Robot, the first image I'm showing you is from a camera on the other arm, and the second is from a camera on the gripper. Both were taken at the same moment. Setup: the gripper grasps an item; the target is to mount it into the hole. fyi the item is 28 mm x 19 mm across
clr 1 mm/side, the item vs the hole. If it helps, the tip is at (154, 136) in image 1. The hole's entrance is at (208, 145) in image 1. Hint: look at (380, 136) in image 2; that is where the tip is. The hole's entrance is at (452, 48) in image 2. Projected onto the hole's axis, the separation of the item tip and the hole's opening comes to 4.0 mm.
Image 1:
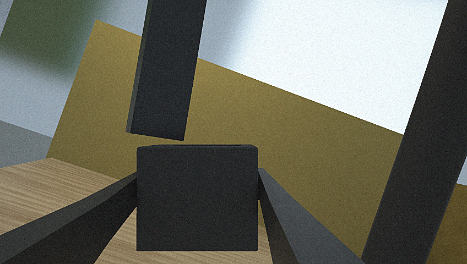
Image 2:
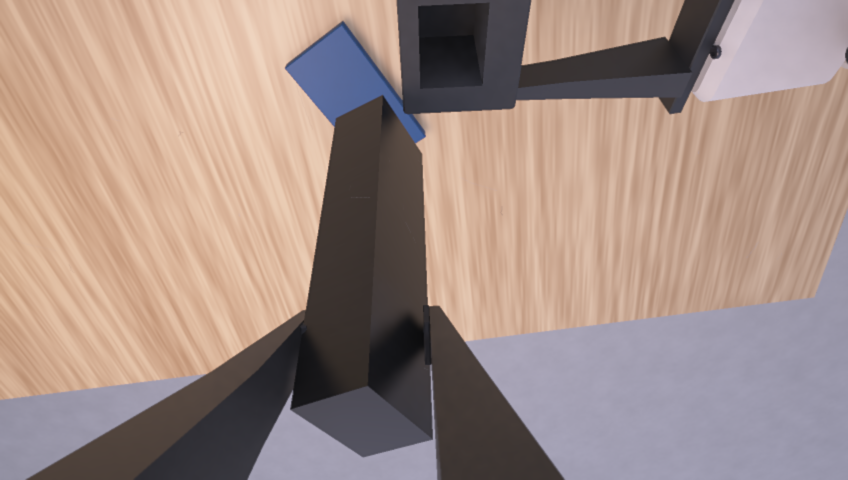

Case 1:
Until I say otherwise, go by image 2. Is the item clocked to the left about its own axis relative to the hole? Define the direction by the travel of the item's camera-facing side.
yes
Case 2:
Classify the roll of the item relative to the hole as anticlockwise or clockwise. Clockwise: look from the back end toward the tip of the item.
anticlockwise
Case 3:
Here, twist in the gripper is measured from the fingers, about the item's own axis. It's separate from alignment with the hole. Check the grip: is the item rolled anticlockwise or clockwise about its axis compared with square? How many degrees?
anticlockwise, 27°
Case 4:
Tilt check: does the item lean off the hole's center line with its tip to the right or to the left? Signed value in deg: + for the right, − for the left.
1
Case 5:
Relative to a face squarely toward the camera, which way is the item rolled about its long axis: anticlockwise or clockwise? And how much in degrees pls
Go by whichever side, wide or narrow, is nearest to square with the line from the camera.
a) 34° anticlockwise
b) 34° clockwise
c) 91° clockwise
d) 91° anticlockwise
a
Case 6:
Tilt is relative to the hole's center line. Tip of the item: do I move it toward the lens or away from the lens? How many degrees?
Toward the lens, 9°
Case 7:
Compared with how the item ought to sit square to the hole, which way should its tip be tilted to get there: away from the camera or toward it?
Toward it
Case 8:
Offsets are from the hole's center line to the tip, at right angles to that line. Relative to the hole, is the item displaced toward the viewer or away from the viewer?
Away from the viewer
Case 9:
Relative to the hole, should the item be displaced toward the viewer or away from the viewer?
Toward the viewer
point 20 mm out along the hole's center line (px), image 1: (208, 102)
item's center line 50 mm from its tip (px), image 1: (169, 47)
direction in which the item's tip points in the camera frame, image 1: [-0.16, 0.99, -0.04]
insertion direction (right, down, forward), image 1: [0.00, 1.00, -0.01]
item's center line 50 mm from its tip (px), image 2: (375, 235)
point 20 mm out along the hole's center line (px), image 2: (458, 90)
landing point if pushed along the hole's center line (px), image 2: (380, 128)
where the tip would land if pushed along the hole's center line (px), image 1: (154, 143)
